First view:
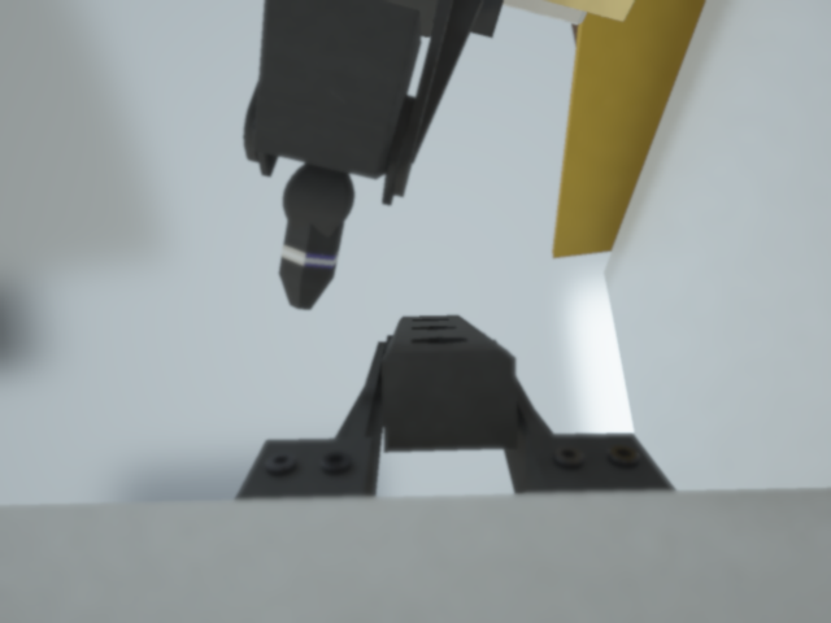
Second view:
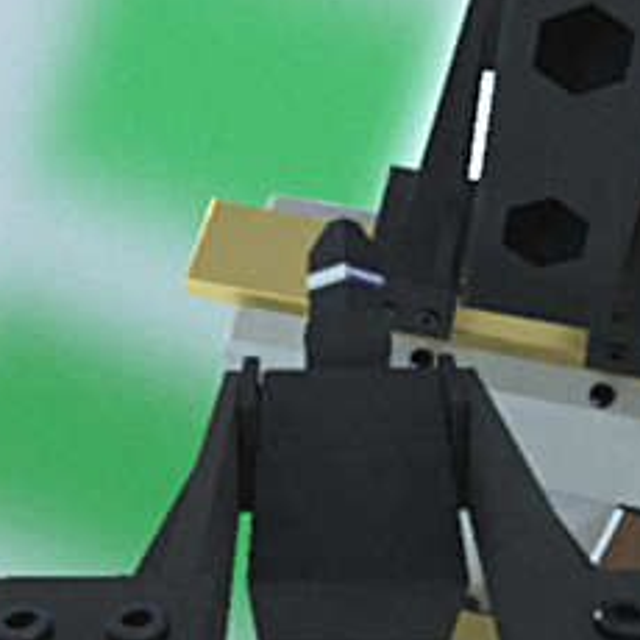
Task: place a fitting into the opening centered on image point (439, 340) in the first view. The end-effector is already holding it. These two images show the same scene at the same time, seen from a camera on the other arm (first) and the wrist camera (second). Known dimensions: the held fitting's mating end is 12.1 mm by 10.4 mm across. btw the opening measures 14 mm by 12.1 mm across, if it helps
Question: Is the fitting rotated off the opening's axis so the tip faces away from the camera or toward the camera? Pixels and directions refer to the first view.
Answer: Away
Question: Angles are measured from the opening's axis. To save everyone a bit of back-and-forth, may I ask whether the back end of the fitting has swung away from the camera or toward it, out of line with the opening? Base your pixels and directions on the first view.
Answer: Toward
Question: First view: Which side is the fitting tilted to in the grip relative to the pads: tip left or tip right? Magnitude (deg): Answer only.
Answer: 0°
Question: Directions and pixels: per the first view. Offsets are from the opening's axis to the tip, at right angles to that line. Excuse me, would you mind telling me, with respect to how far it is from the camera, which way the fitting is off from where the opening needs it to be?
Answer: Too far from the camera
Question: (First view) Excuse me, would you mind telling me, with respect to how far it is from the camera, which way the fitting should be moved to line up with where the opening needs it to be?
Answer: Nearer the camera
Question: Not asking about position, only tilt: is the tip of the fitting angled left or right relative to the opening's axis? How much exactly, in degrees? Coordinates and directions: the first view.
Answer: Left, 13°
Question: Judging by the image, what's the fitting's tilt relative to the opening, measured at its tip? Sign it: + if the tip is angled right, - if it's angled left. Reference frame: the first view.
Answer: -13°
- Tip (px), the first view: [301, 306]
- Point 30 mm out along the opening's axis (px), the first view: [436, 197]
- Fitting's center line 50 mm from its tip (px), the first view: [346, 56]
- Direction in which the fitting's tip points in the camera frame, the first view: [-0.23, 0.94, 0.27]
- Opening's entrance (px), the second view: [545, 233]
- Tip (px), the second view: [342, 227]
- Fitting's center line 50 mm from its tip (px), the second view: [353, 555]
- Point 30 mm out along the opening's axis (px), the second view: [523, 378]
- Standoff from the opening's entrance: 7.9 mm
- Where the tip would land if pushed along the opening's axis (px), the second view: [354, 195]
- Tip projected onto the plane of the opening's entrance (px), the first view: [302, 343]
